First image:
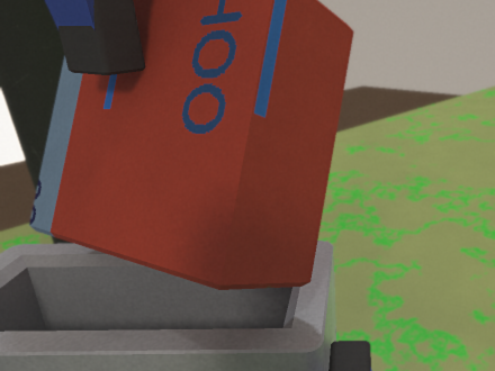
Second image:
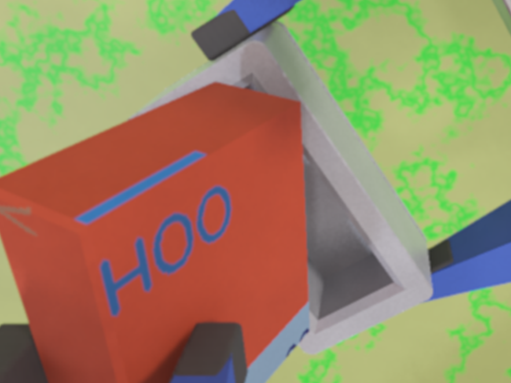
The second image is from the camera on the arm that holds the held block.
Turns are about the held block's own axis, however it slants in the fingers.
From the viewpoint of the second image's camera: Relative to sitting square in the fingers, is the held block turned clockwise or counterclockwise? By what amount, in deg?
Clockwise, 2°

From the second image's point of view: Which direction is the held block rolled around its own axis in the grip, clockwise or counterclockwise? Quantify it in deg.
Clockwise, 2°

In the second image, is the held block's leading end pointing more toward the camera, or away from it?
Away
